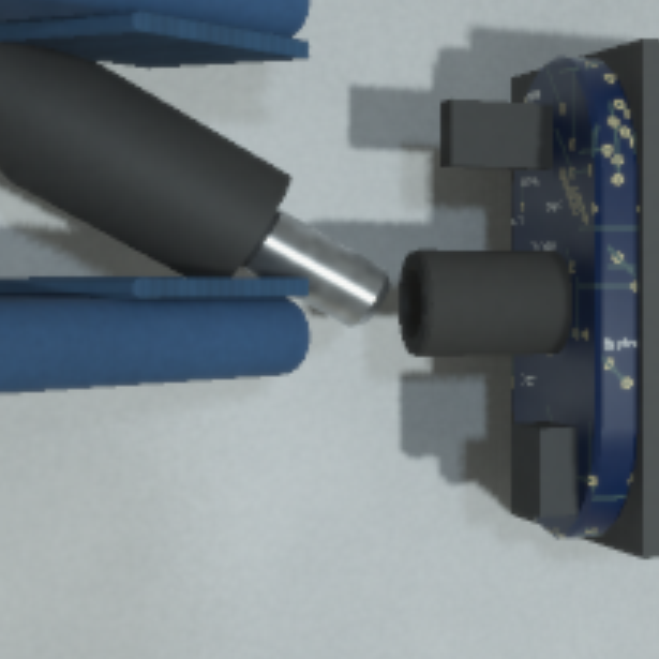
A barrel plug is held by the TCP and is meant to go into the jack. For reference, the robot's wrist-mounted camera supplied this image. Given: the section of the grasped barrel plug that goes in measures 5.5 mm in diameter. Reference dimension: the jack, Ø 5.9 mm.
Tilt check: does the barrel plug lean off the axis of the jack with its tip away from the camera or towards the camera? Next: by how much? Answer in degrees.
2° towards
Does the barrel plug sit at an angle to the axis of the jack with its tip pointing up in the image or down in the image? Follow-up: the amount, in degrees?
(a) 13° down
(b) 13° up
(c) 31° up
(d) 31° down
d
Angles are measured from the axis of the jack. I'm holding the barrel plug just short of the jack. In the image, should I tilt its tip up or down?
Up
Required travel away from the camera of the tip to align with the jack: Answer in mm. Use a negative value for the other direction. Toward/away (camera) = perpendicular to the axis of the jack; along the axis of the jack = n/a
-1.3
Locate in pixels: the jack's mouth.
[412, 303]
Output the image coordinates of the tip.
[376, 303]
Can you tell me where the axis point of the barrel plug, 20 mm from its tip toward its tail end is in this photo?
[143, 172]
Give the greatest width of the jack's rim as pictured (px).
71
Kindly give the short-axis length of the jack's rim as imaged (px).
20
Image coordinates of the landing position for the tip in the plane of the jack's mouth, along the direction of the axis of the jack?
[408, 303]
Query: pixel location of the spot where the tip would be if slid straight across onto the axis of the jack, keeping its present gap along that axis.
[380, 303]
